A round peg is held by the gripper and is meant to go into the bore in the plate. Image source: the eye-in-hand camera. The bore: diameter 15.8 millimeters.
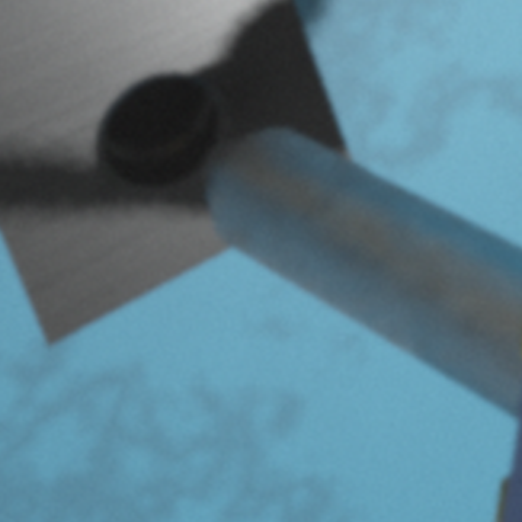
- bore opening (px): (163, 135)
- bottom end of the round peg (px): (216, 162)
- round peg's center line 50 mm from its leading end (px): (487, 312)
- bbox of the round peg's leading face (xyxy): [202, 145, 231, 180]
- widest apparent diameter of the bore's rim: 124 px
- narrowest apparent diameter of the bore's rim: 103 px
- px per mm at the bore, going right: 7.8
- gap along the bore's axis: 9 mm
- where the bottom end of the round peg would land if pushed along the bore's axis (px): (206, 138)

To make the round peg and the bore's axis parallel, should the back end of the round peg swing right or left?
left

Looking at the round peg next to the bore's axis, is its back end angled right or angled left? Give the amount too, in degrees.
right, 25°

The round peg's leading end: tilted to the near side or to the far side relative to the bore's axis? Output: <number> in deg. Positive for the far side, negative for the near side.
-14

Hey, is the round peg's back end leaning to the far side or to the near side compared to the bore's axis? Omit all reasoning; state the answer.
far side

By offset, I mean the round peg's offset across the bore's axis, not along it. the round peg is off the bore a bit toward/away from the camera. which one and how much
away, 3 mm

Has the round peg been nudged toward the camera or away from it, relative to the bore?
Away from it

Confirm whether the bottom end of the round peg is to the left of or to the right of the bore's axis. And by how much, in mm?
right, 5 mm

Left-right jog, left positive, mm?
5 mm
